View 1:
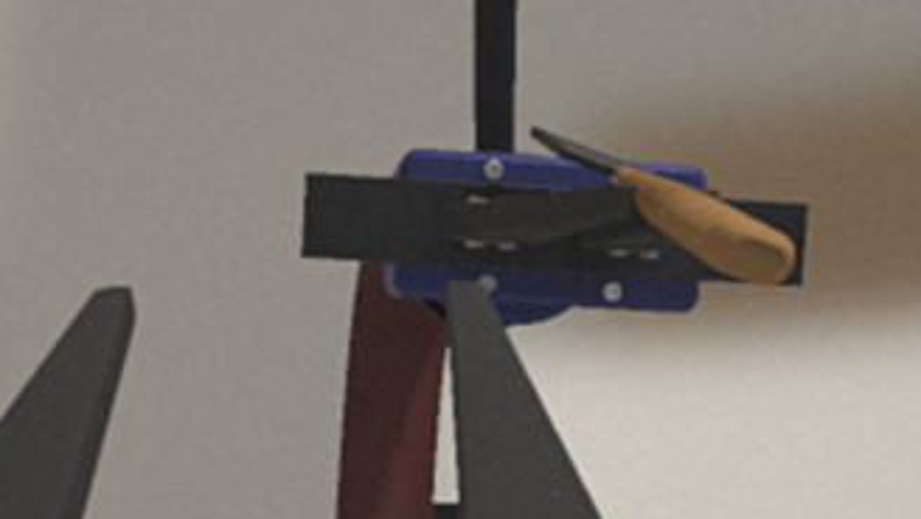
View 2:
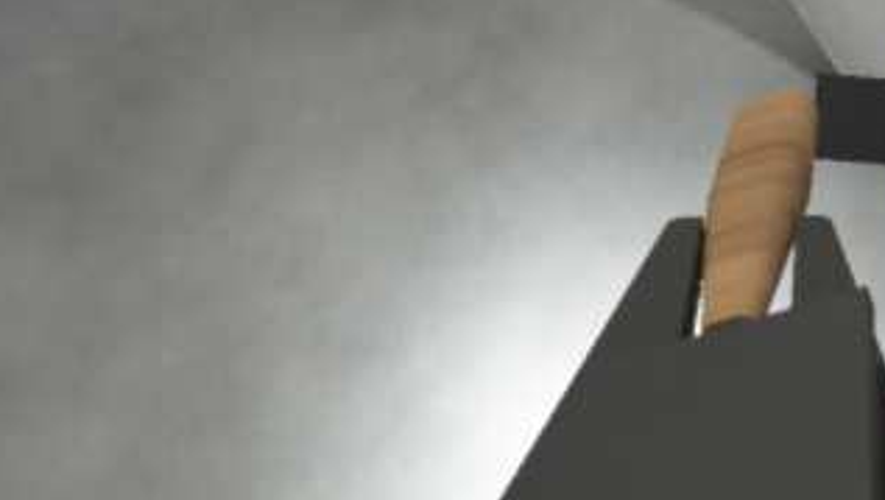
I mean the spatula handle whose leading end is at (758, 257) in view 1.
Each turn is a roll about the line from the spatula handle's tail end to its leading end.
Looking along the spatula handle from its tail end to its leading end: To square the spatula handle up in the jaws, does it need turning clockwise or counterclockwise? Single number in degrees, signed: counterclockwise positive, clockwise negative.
-17
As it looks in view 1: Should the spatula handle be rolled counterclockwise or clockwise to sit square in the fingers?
counterclockwise
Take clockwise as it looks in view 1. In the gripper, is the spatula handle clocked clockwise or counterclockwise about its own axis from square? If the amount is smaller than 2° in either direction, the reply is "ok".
clockwise
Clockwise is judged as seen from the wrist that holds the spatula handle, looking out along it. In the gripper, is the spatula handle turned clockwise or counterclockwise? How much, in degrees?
counterclockwise, 17°
